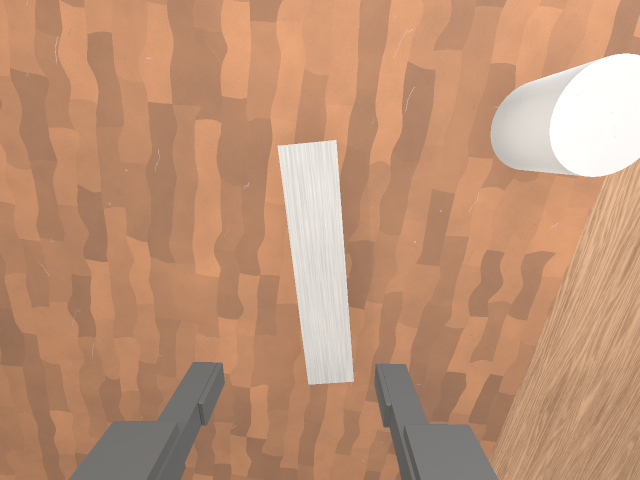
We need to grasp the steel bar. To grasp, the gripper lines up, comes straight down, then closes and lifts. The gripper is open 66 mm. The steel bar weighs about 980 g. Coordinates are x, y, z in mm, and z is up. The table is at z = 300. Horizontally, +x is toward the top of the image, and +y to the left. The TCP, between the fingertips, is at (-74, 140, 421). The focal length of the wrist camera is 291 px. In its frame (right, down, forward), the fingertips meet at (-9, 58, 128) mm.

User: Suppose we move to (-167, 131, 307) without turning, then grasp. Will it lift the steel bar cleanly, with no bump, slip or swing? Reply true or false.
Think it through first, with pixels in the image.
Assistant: Open fingertips: (284, 365) and (357, 365)
Their height above the table: 7 mm
Way in: clear.
The fingers overlap it by 8 mm from their tips.
Width at the pads: 41 mm
Once gripped, the pads press on it head-on.
Weight: about 980 g
Center of mass: (320, 274), 90 mm horizontally from the middle of where it's gripped
That's more twist than the pads can resist.
Answer: false
